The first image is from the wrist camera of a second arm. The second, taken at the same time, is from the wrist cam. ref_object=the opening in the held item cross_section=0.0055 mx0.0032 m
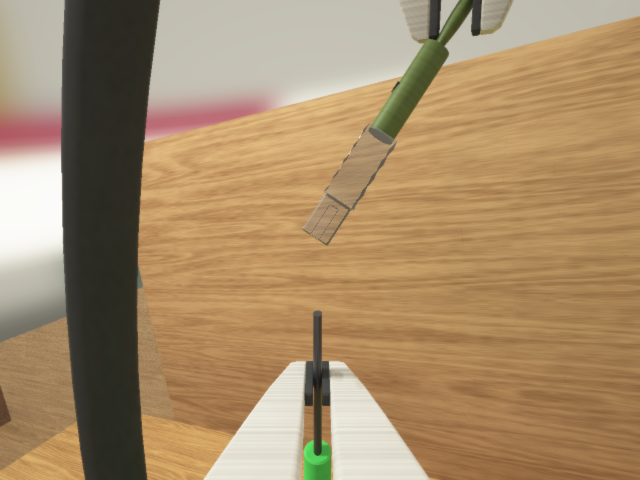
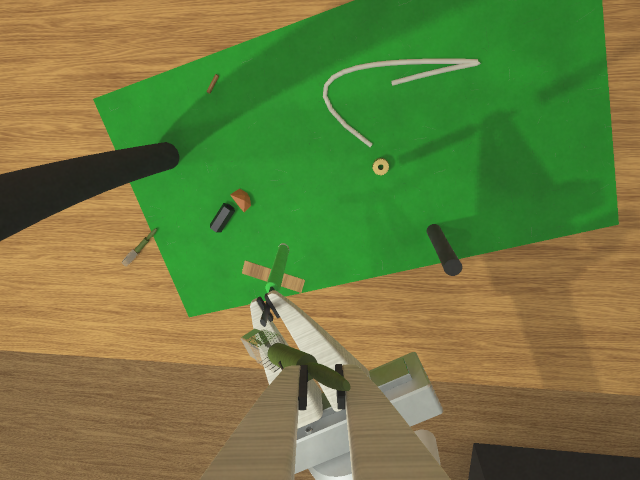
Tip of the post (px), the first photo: (317, 313)
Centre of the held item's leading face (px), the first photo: (314, 237)
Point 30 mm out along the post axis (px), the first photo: (317, 217)
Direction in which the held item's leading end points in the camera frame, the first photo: [-0.54, 0.84, 0.04]
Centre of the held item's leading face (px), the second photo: (252, 342)
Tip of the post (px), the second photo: (263, 323)
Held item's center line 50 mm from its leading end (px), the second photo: (289, 359)
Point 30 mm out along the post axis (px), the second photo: (254, 352)
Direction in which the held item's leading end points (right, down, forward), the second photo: [-0.44, 0.11, 0.89]
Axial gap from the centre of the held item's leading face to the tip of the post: 23.6 mm
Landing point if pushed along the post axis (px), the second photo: (259, 320)
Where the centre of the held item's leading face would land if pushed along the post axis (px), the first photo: (314, 310)

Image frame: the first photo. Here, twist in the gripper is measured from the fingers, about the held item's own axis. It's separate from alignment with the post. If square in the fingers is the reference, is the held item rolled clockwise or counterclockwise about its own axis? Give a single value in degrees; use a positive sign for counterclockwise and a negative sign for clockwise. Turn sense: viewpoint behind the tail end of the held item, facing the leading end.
+28.9

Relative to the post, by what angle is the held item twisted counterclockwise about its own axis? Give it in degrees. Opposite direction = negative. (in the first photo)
-1.7

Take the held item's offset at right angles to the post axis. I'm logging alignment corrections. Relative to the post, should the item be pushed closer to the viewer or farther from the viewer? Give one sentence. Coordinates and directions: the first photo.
It should be pushed closer to the viewer.

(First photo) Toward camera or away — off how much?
2.4 mm away from the camera.

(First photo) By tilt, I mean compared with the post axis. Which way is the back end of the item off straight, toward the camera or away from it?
Away from the camera, by 7.4°.

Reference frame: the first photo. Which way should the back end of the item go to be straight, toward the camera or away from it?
Toward the camera, by 7.4°.

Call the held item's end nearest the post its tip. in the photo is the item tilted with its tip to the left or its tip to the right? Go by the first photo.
left

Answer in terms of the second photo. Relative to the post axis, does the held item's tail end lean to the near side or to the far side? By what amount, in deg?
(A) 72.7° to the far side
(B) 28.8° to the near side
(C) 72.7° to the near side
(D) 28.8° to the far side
B

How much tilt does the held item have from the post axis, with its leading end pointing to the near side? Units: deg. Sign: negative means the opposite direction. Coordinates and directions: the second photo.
-28.8
